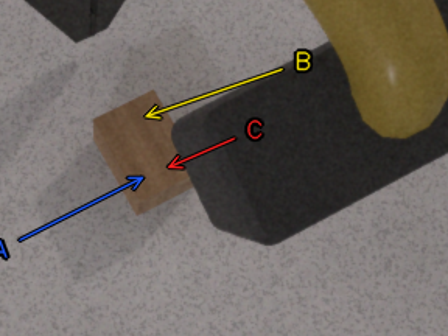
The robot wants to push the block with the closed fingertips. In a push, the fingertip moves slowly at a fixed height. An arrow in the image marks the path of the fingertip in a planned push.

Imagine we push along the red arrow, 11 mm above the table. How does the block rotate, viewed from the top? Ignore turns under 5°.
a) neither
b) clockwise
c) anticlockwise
b

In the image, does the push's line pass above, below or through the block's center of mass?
Below it

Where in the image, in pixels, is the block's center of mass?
[144, 154]

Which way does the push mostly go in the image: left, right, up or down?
left

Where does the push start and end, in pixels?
From [234, 138] to [169, 166]
